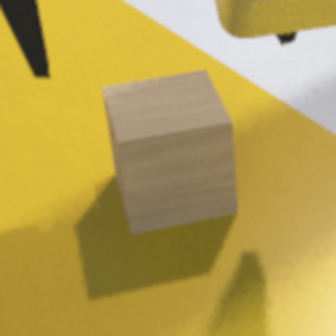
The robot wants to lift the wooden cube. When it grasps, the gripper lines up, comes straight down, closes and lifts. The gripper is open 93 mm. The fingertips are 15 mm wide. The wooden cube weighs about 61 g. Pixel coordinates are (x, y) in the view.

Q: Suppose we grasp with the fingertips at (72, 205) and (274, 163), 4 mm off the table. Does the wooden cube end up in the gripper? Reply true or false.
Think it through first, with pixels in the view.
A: Way in: clear.
The fingers overlap it by 42 mm from their tips.
Width at the pads: 46 mm
Once gripped, the pads press on it head-on.
Weight: about 61 g
Center of mass: (169, 149), 1 mm horizontally from the middle of where it's gripped
The pads can hold that.
Answer: true
